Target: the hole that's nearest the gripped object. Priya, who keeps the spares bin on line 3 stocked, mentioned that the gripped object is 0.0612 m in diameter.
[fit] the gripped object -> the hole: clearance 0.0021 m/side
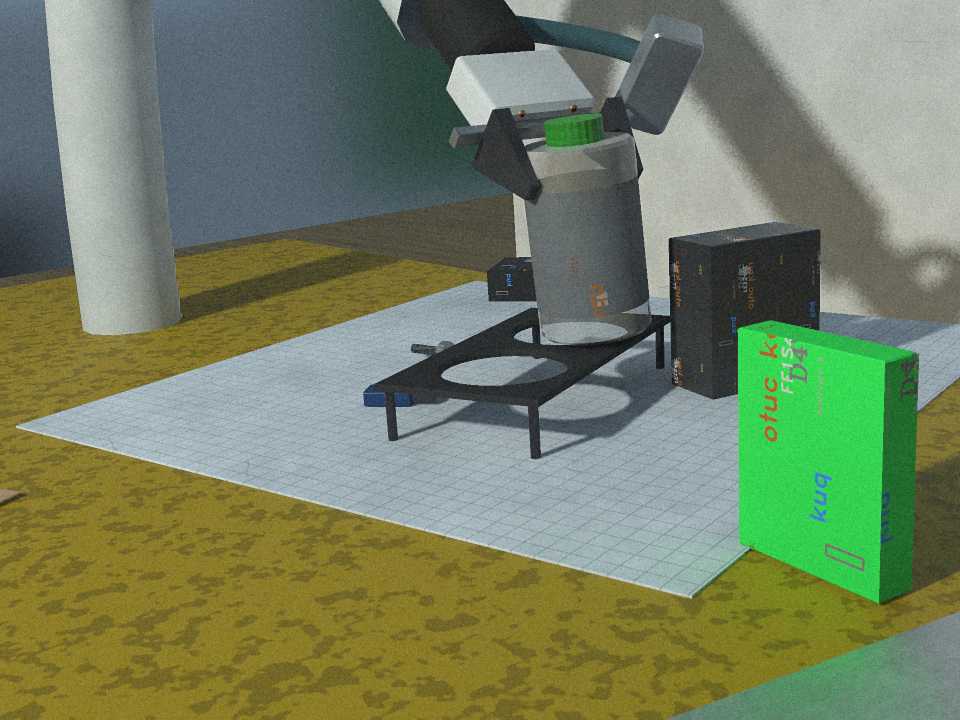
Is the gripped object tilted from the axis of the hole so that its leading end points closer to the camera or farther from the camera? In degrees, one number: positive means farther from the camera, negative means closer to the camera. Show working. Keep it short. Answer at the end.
If it were straight, the gripped object would be seen about 76° from end-on
It's seen about 73° from end-on
Its top leans 76 - 73 = 3° closer to the camera, so its leading end points farther from the camera
Final answer: 3
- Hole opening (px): [570, 329]
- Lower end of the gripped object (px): [596, 329]
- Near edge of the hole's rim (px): [570, 343]
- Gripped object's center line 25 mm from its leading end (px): [591, 285]
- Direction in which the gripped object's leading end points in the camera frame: [0.13, 0.94, 0.30]
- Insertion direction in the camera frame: [0.06, 0.96, 0.26]
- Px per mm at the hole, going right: 1.8
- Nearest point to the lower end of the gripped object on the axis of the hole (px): [570, 321]
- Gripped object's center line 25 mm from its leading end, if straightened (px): [594, 284]
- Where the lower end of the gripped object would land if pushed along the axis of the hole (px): [596, 337]
